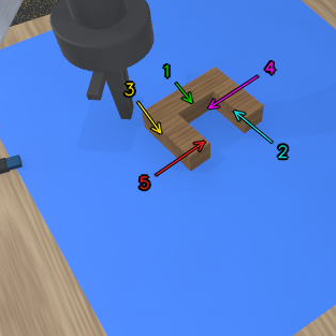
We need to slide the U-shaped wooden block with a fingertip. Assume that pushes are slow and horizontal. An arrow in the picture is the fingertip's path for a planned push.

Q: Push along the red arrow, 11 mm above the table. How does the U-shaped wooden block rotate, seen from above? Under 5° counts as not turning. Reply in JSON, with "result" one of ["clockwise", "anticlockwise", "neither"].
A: {"result": "anticlockwise"}
